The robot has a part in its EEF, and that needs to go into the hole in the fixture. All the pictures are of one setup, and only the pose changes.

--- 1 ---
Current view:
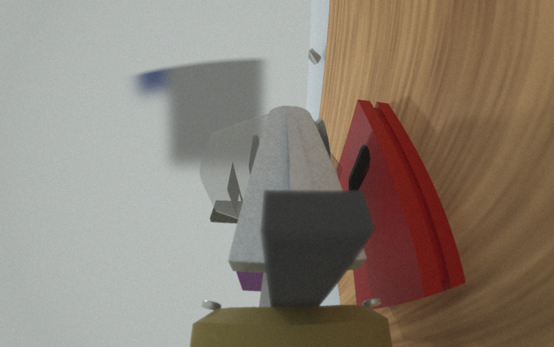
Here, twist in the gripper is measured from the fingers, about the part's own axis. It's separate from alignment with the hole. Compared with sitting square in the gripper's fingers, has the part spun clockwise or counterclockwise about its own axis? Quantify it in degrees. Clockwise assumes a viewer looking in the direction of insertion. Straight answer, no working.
clockwise, 9 deg
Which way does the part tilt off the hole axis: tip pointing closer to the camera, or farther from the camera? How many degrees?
0 deg
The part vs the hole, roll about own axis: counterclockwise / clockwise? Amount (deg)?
0 deg
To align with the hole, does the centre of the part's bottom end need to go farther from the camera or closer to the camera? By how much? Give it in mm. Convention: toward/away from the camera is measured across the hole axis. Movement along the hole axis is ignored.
farther, 0.4 mm

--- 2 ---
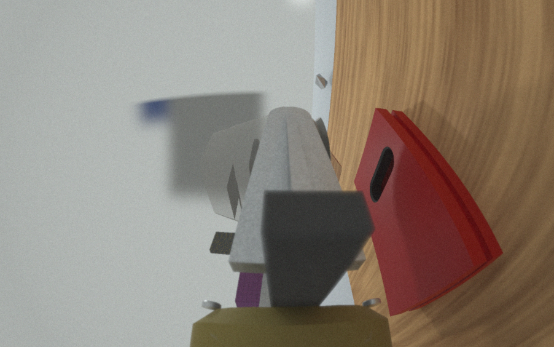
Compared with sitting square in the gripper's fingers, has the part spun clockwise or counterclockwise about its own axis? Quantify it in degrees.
0 deg
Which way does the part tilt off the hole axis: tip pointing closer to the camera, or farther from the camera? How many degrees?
0 deg
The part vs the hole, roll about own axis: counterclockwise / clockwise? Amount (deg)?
0 deg
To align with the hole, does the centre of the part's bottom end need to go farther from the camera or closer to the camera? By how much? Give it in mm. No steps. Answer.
0.0 mm

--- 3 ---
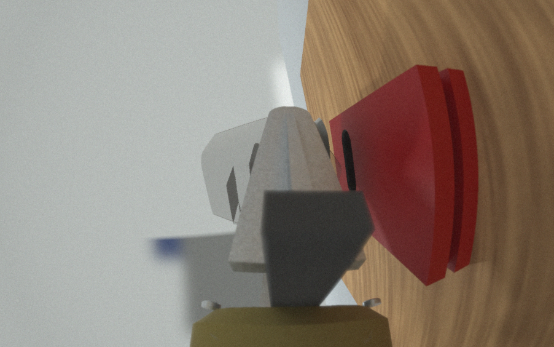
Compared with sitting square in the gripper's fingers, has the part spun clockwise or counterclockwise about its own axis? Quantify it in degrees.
counterclockwise, 9 deg
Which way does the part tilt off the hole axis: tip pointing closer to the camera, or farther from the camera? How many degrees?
farther, 1 deg
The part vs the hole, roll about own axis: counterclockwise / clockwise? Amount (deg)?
clockwise, 28 deg
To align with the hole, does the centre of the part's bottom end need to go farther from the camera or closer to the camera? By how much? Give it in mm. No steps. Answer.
farther, 2.4 mm

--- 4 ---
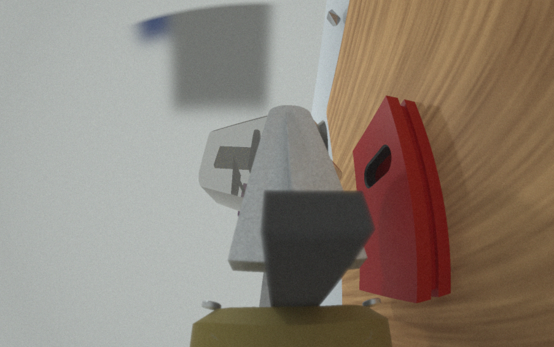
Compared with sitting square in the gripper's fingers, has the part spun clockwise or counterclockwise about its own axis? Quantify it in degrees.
clockwise, 24 deg
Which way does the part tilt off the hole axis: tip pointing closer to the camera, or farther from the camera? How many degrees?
closer, 1 deg
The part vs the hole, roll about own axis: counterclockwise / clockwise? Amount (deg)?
0 deg
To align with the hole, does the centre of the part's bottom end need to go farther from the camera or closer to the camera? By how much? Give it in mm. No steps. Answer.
farther, 2.9 mm

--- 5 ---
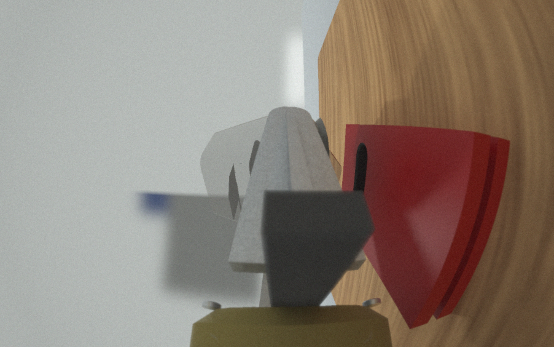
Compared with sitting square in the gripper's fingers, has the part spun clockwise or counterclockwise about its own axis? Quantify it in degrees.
counterclockwise, 4 deg
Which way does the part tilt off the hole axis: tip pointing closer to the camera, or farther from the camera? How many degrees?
closer, 1 deg
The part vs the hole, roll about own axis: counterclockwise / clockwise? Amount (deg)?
clockwise, 25 deg
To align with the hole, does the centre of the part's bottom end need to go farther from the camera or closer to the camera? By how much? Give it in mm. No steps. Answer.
closer, 2.6 mm

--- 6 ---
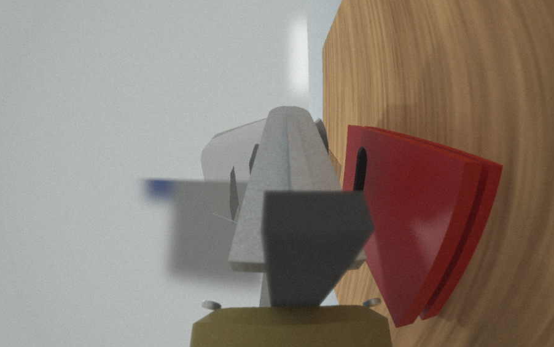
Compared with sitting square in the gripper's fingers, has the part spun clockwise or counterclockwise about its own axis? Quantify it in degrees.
counterclockwise, 10 deg
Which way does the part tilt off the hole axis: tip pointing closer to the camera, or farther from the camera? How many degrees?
0 deg
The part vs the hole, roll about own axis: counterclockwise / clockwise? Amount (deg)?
clockwise, 14 deg
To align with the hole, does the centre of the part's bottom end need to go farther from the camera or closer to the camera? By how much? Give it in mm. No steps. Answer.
farther, 1.7 mm

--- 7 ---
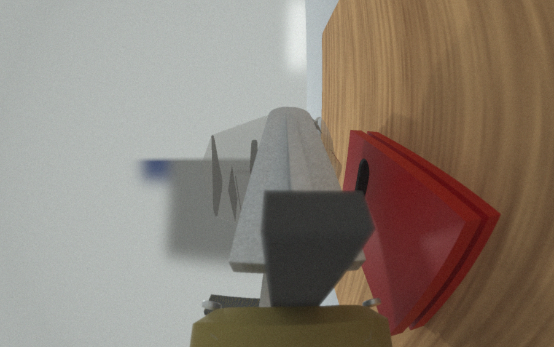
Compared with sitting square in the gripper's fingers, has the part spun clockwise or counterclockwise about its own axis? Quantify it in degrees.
0 deg
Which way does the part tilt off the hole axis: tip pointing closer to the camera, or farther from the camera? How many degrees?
farther, 4 deg
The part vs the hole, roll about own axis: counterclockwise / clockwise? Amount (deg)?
clockwise, 18 deg
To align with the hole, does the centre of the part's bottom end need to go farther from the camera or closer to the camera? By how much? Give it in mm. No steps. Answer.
farther, 0.6 mm

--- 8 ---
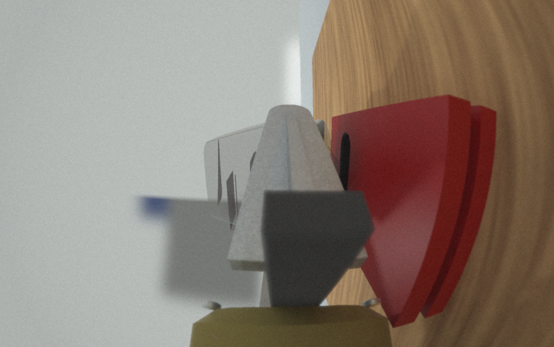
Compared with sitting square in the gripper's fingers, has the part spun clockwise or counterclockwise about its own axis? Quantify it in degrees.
counterclockwise, 24 deg
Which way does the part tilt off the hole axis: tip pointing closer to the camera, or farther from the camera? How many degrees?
farther, 2 deg
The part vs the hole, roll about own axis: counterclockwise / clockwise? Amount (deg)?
clockwise, 6 deg
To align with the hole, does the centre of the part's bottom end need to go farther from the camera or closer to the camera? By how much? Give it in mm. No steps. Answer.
closer, 5.8 mm
